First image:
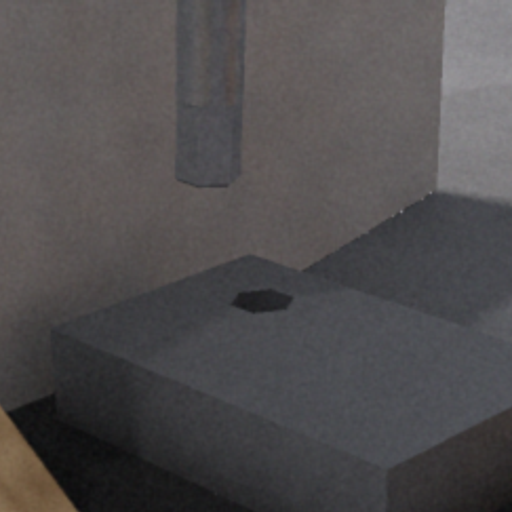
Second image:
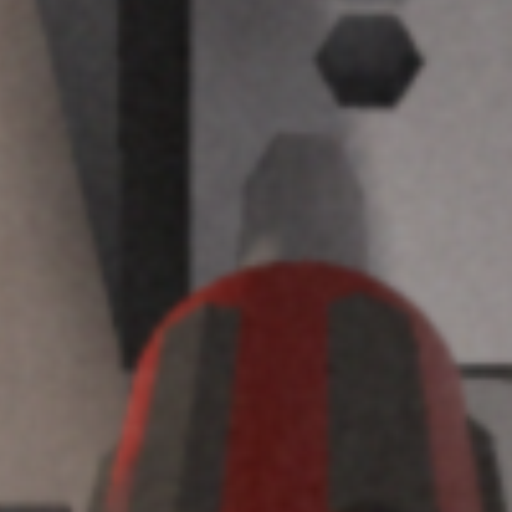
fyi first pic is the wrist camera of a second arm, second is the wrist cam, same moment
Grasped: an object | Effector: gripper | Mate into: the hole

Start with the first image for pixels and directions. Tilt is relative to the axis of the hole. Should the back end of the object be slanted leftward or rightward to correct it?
It should be slanted leftward.
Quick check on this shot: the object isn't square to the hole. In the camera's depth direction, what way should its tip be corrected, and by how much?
Away from the camera, 2°
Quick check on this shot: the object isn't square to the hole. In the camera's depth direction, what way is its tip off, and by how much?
Toward the camera, 2°
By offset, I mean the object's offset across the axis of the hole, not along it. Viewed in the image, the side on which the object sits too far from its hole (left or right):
Left
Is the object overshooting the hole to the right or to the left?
left
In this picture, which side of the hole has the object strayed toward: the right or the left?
It has strayed toward the left.
